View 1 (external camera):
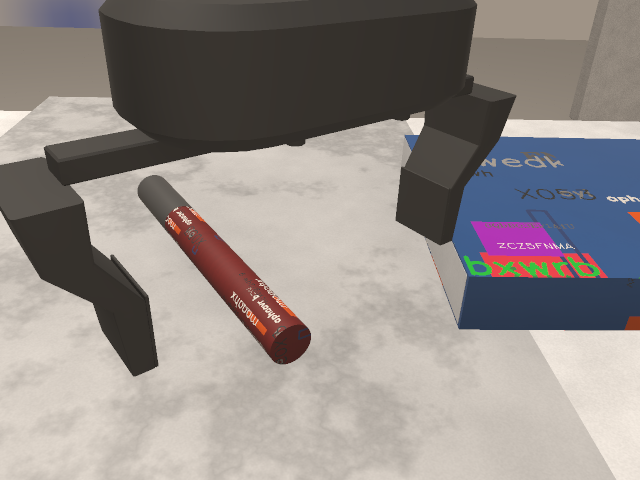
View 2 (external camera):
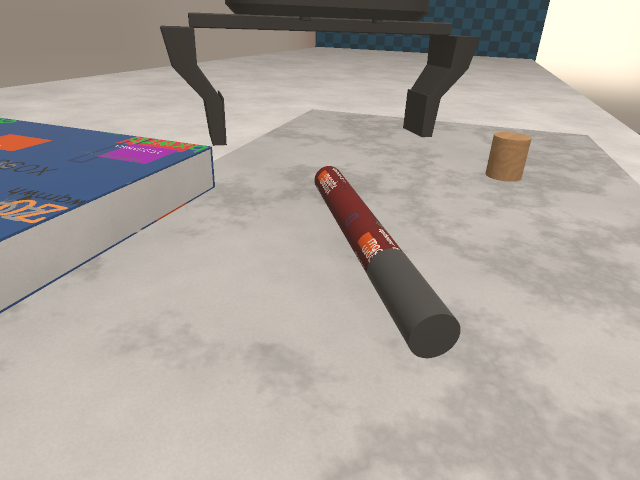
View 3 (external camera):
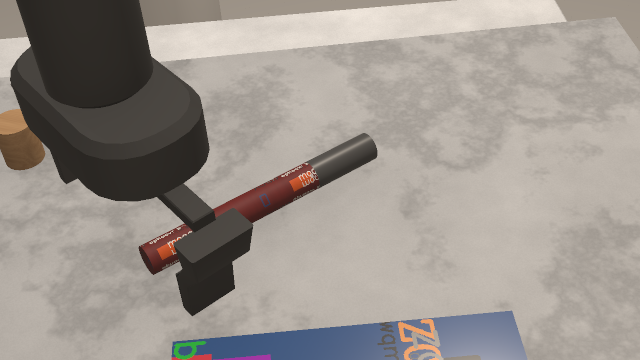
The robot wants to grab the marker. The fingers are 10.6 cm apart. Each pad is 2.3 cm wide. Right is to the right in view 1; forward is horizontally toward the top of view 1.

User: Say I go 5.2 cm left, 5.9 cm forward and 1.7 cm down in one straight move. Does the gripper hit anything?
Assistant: No.
